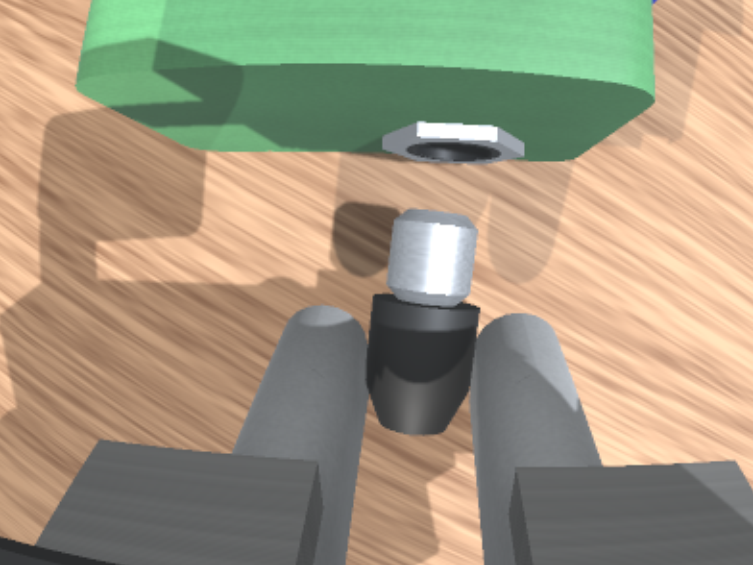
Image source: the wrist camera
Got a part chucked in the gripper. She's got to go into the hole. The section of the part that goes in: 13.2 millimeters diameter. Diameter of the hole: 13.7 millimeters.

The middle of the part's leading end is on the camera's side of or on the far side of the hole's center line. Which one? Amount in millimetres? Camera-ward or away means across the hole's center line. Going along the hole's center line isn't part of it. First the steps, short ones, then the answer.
Leading end at [437, 212], hole at [453, 152]
Gap along the axis ≈ 11.4 mm
Pushed straight in, it lands at [441, 141]
Its miss has a component of 10.5 px towards the camera
Scale that way ≈ 1.24 px/mm
Offset = 10.5 / 1.24 = 8.5 mm
Final answer: Camera's side, 8.5 mm

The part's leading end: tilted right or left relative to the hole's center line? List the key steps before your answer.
Leading end at [437, 212]
30 mm back along its center line: [415, 399]
If it were straight, that would be at [430, 403]
The difference has a component of 15.1 px left
At about 6.25 px/mm, that's 15.1 / 6.25 = 2.4 mm
Its back end leans asin(2.4 / 30) = 5° that way, so its leading end points right
Final answer: Right

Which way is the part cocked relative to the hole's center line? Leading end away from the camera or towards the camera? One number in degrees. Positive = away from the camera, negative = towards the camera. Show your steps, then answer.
Leading end at [437, 212]
30 mm back along its center line: [415, 399]
If it were straight, that would be at [430, 403]
The difference has a component of 1.9 px away from the camera
At about 1.41 px/mm, that's 1.9 / 1.41 = 1.3 mm
Its back end leans asin(1.3 / 30) = 2° that way, so its leading end points towards the camera
Final answer: -2

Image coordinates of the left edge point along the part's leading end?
[408, 209]

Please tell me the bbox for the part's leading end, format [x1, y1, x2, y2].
[408, 208, 467, 216]

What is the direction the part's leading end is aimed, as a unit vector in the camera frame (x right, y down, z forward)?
[0.13, -0.99, -0.10]

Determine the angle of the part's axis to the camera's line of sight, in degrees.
87°

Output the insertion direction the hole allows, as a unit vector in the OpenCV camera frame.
[0.04, -1.00, -0.06]
